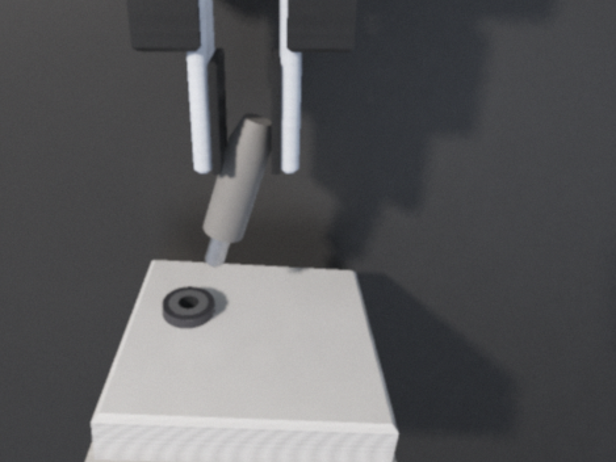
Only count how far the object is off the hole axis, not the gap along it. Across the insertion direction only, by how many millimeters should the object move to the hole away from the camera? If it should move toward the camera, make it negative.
+4.8 mm
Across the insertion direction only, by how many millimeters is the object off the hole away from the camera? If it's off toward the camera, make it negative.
-4.8 mm
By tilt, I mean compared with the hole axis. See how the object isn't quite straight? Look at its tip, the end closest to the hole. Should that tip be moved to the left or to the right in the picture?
Right
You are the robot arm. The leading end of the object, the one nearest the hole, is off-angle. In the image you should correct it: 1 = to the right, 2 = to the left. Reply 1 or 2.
1
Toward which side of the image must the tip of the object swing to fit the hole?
Right
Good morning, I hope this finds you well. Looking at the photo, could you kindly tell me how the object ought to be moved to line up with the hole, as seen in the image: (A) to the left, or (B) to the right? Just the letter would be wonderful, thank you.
A
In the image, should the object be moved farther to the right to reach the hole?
No
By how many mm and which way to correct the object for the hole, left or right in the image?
7.0 mm left
